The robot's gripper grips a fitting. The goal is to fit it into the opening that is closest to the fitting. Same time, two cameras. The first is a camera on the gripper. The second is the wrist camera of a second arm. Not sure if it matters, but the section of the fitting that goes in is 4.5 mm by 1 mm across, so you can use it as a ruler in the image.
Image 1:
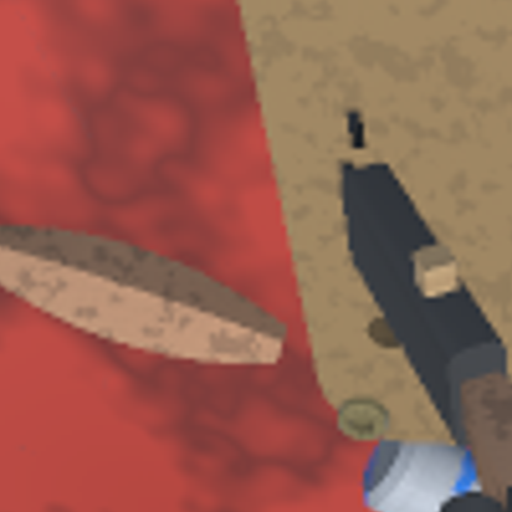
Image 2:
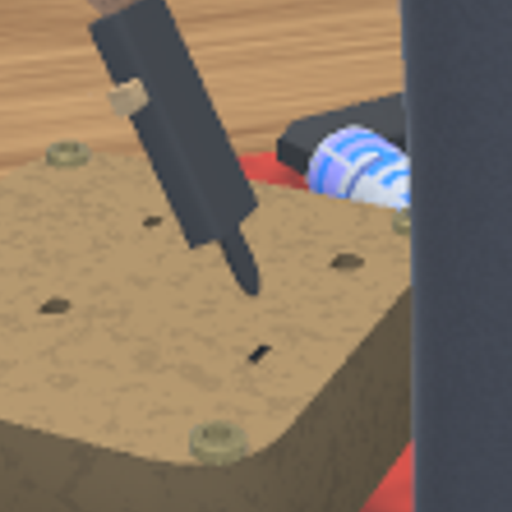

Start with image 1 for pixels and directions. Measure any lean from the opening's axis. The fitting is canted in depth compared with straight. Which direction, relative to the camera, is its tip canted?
Away from the camera
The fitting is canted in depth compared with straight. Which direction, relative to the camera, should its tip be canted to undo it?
Toward the camera
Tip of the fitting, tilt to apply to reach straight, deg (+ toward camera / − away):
10°
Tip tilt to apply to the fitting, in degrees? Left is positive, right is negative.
-26°
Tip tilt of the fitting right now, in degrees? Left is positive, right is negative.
+26°
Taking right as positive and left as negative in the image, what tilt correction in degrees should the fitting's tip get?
26°
